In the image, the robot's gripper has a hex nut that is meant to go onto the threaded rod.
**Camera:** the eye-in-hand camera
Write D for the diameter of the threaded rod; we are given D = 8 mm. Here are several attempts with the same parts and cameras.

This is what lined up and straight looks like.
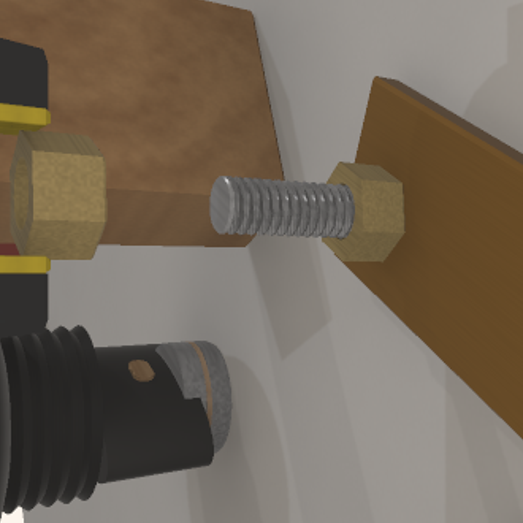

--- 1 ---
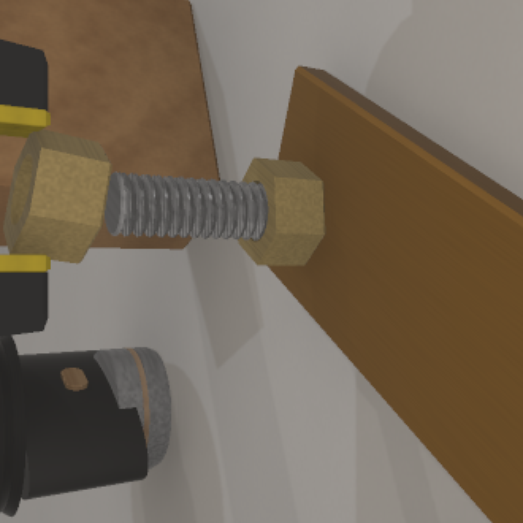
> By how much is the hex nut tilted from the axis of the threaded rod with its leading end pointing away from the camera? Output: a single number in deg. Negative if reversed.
0.2
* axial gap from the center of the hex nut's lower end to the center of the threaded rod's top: 2 mm

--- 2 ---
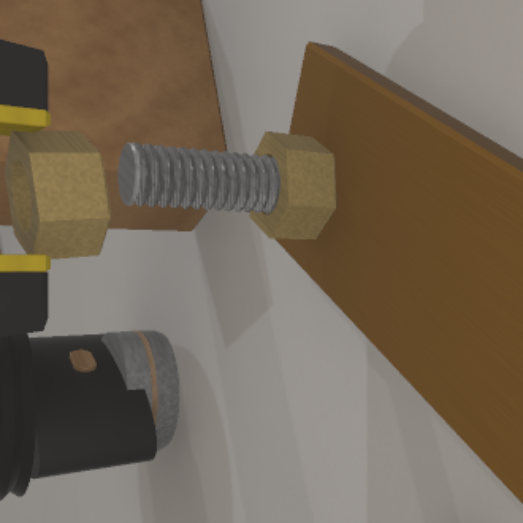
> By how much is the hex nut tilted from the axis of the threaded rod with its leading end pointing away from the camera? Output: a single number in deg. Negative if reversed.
2.1
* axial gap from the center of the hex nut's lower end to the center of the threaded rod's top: 3 mm

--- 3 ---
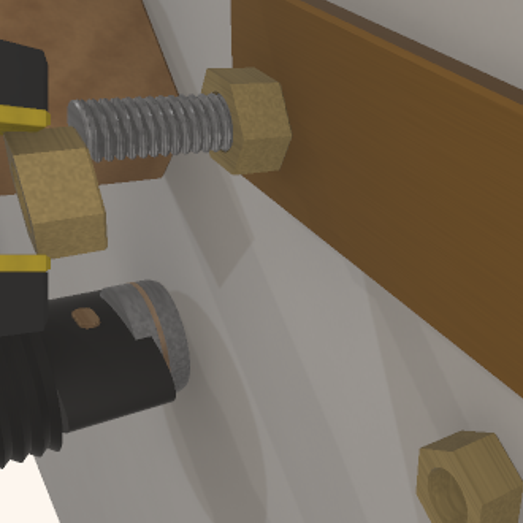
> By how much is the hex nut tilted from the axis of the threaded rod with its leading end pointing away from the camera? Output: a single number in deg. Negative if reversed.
-7.0
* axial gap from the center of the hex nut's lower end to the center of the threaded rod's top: 1 mm

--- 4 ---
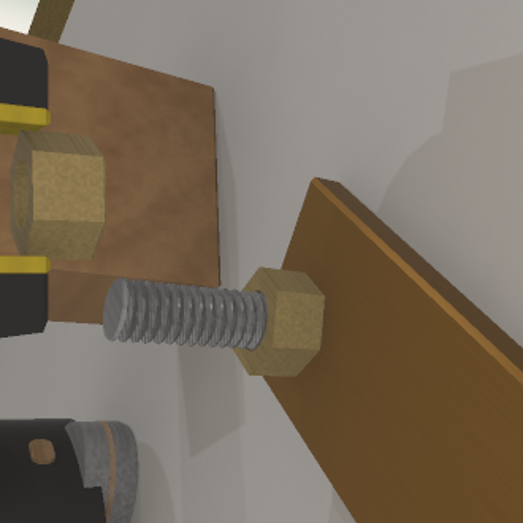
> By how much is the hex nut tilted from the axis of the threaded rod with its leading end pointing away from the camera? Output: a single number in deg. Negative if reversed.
-0.6
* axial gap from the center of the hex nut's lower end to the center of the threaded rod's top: 4 mm

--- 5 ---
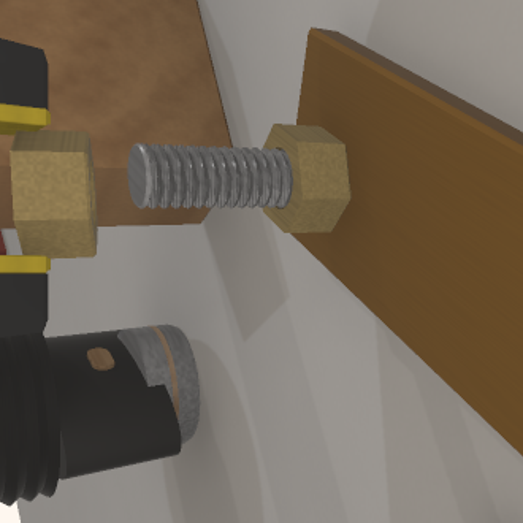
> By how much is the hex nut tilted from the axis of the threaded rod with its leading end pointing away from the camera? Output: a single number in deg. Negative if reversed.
-15.3
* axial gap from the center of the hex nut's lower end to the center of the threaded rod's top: 4 mm

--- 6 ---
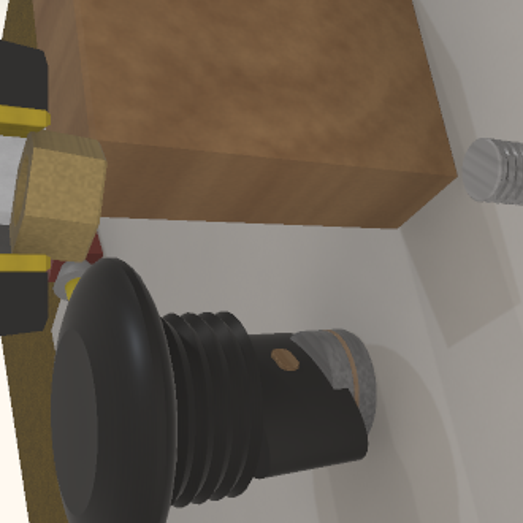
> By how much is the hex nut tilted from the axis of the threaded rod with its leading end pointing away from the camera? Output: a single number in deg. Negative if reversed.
-4.5
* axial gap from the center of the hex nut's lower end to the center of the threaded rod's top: 32 mm

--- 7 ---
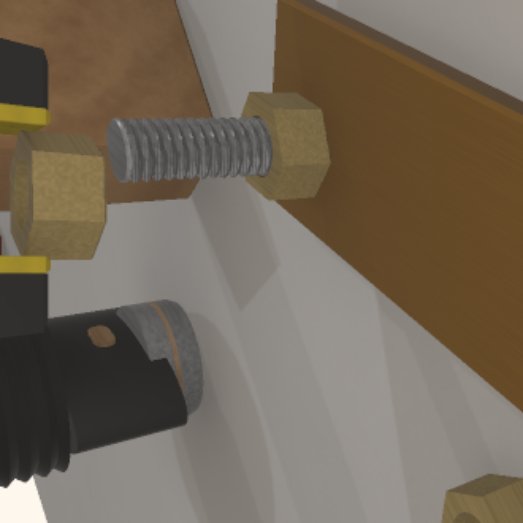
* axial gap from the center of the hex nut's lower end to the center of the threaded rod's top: 3 mm
